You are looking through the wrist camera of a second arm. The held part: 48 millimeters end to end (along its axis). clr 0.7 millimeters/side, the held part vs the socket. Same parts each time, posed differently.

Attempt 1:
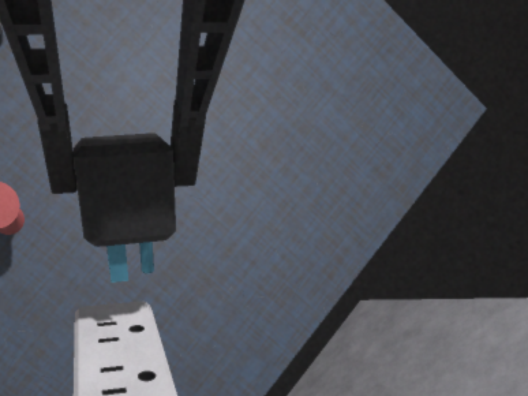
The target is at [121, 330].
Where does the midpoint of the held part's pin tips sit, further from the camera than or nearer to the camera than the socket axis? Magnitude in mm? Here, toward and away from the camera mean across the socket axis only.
4.4 mm further
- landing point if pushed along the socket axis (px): [135, 323]

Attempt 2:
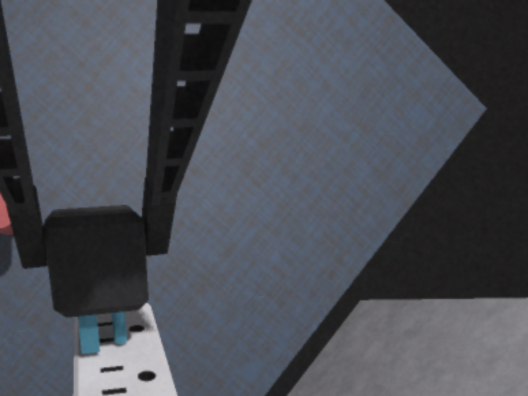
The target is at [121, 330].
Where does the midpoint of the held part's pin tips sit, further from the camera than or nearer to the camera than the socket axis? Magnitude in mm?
11.0 mm nearer
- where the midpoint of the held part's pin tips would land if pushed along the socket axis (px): [104, 346]

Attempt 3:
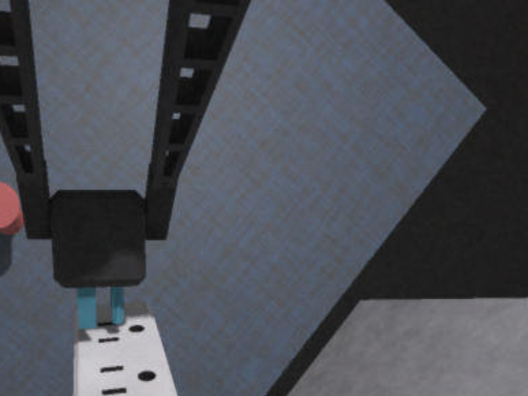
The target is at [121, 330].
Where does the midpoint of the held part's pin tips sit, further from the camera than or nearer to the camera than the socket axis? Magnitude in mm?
3.6 mm nearer
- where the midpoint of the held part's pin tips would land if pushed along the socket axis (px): [103, 336]
